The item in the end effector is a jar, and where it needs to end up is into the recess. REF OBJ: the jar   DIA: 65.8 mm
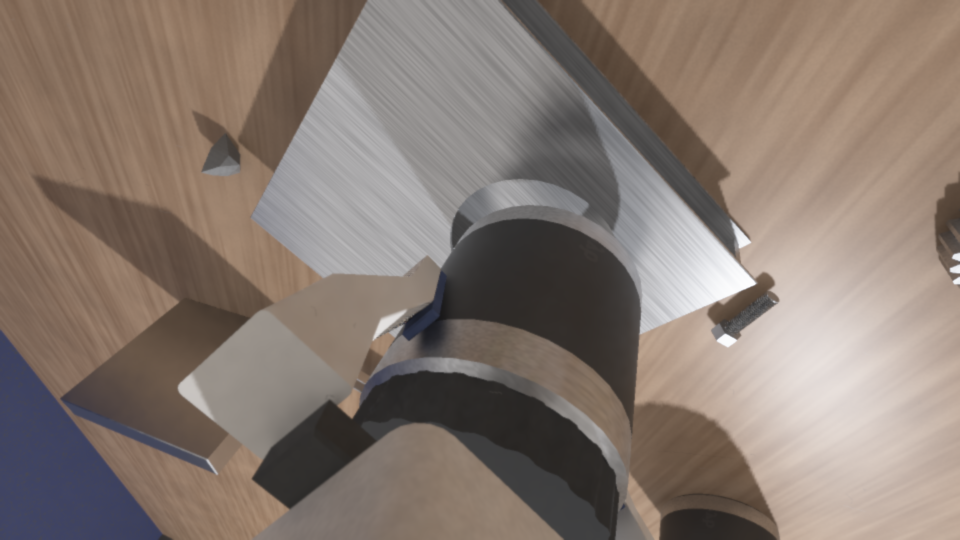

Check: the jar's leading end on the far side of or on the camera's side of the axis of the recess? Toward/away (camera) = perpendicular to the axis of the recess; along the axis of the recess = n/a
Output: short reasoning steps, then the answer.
Leading end at [542, 287], recess at [530, 258]
Gap along the axis ≈ 19.8 mm
Pushed straight in, it lands at [554, 254]
Its miss has a component of 13.1 px towards the camera
Scale that way ≈ 2.05 px/mm
Offset = 13.1 / 2.05 = 6.4 mm
Final answer: Camera's side
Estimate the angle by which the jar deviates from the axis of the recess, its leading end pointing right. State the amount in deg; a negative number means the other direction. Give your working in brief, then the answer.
Leading end at [542, 287]
50 mm back along its center line: [502, 400]
If it were straight, that would be at [497, 403]
The difference has a component of 3.5 px right
At about 3.78 px/mm, that's 3.5 / 3.78 = 0.9 mm
Its tail end leans asin(0.9 / 50) = 1° that way, so its leading end points left
Final answer: -1
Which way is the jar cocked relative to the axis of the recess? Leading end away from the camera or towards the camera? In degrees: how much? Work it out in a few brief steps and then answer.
If it were straight, the jar would be seen about 42° from end-on
It's seen about 40° from end-on
Its tail end leans 42 - 40 = 2° towards the camera, so its leading end points away from the camera
Final answer: Away, 2°
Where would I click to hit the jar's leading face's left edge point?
[460, 254]
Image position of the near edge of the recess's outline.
[558, 186]
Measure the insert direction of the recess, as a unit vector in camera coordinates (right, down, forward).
[0.34, -0.60, 0.73]
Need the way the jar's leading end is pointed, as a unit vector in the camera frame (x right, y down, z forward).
[0.31, -0.57, 0.76]
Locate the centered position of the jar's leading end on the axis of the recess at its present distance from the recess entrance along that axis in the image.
[516, 290]
